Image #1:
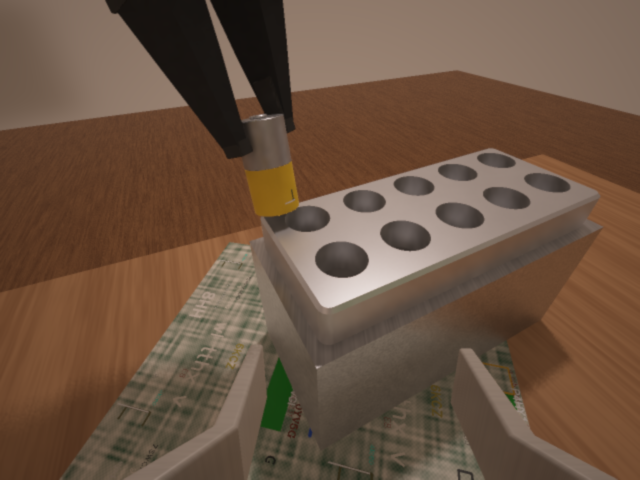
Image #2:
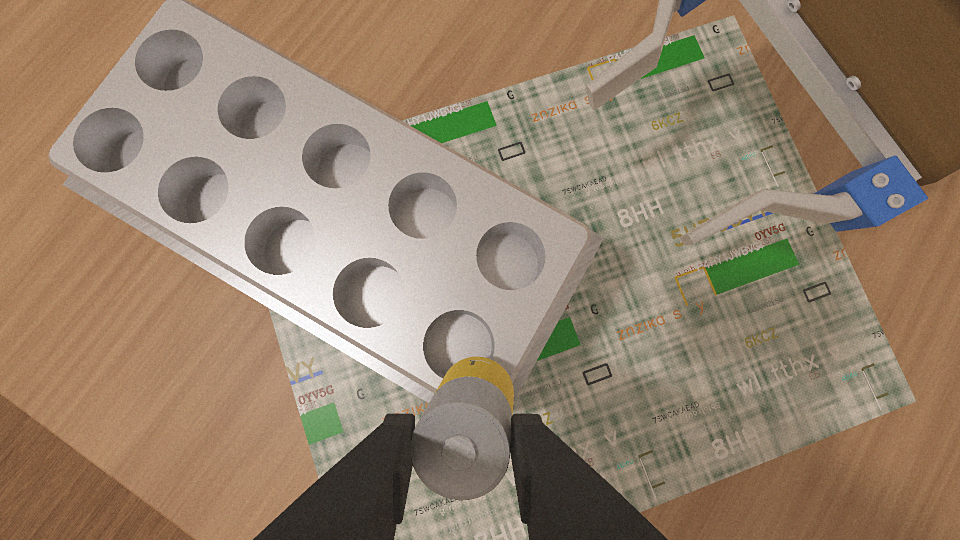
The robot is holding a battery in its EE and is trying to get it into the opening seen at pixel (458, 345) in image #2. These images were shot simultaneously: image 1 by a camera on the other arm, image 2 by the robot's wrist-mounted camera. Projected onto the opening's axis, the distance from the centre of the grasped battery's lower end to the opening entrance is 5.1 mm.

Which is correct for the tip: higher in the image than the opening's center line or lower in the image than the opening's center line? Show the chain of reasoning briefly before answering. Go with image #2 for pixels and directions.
Tip at [477, 392], opening at [458, 345]
Gap along the axis ≈ 5.1 mm
Pushed straight in, it lands at [477, 390]
Its miss has a component of 45.4 px down in the image
Scale that way ≈ 2.76 px/mm
Offset = 45.4 / 2.76 = 16.4 mm
Answer: lower
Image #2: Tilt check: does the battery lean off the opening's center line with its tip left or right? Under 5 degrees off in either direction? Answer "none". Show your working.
Tip at [477, 392]
50 mm back along its center line: [459, 452]
If it were straight, that would be at [482, 408]
The difference has a component of 23.0 px left
At about 3.89 px/mm, that's 23.0 / 3.89 = 5.9 mm
Its tail end leans asin(5.9 / 50) = 7° that way, so its tip points right
Answer: right
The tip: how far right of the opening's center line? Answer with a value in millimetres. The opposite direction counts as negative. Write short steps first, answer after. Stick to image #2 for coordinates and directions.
Tip at [477, 392], opening at [458, 345]
Gap along the axis ≈ 5.1 mm
Pushed straight in, it lands at [477, 390]
Its miss has a component of 18.4 px right
Scale that way ≈ 2.71 px/mm
Offset = 18.4 / 2.71 = 6.8 mm
Answer: 6.8
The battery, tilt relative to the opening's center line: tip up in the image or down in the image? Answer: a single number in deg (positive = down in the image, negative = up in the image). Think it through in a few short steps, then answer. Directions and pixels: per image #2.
Tip at [477, 392]
50 mm back along its center line: [459, 452]
If it were straight, that would be at [482, 408]
The difference has a component of 44.3 px down in the image
At about 4.04 px/mm, that's 44.3 / 4.04 = 11.0 mm
Its tail end leans asin(11.0 / 50) = 13° that way, so its tip points up in the image
Answer: -13
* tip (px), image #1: [277, 208]
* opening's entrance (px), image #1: [307, 218]
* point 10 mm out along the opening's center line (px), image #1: [306, 203]
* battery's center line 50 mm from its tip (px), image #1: [258, 118]
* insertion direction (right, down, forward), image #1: [0.03, 0.79, 0.62]
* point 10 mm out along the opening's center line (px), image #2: [458, 345]
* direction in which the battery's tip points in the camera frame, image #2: [0.09, -0.06, 0.99]
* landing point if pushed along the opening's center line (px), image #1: [278, 215]
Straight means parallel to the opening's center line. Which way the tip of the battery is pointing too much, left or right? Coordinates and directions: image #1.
It points too much to the right.
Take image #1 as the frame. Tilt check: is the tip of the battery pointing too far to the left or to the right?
right
